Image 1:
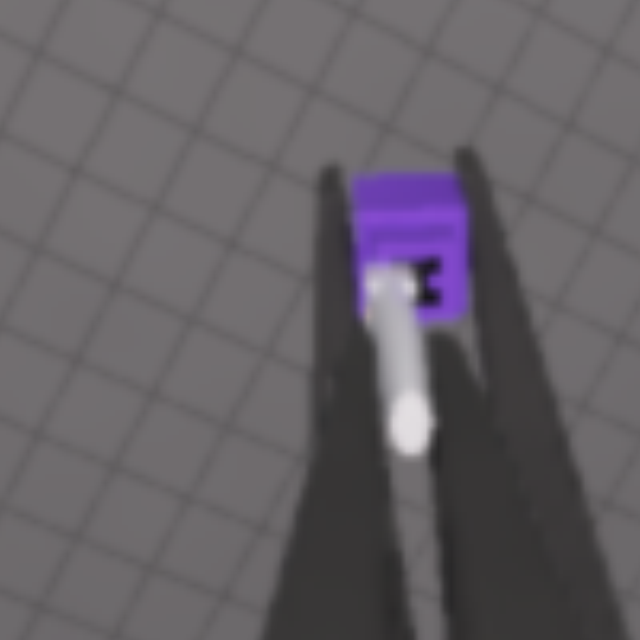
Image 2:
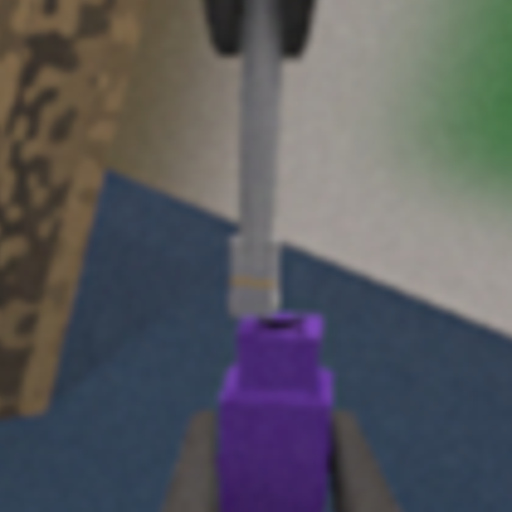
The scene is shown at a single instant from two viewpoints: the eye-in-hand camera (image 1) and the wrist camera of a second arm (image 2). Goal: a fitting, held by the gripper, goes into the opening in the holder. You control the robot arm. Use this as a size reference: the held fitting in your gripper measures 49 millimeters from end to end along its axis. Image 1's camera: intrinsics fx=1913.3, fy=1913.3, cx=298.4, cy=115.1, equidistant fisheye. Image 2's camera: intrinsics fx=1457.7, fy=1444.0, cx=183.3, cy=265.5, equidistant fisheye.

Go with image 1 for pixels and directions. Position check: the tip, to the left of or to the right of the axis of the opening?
Left
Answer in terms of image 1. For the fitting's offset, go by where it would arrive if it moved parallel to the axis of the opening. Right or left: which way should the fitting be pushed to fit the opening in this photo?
It should be pushed to the right.
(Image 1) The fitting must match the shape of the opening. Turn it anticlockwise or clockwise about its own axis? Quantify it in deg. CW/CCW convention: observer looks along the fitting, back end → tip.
Unclear from this view: somewhere between 27° clockwise and 8° anticlockwise. A closer look or another angle would help.
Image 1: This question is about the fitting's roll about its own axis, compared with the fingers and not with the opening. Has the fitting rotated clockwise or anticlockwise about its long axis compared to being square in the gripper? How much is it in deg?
Unclear from this view: somewhere between 18° clockwise and 17° anticlockwise. I'd look again from closer, or from another side.
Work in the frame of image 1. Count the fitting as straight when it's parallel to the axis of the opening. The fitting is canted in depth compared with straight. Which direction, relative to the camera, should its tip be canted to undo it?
Toward the camera
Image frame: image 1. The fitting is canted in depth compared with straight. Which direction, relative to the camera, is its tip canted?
Away from the camera
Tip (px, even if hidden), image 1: x=387, y=287
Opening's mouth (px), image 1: x=416, y=282
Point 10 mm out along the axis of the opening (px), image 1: x=421, y=312
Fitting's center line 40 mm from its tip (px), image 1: x=405, y=391
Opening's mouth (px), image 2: x=280, y=324
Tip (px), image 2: x=253, y=313
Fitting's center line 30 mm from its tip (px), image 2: x=262, y=35
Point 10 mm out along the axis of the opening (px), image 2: x=283, y=234
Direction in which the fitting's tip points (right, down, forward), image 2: [-0.03, 0.99, 0.14]
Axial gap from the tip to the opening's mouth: 1.1 mm
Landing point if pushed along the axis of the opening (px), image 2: x=253, y=323
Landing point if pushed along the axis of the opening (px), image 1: x=387, y=284
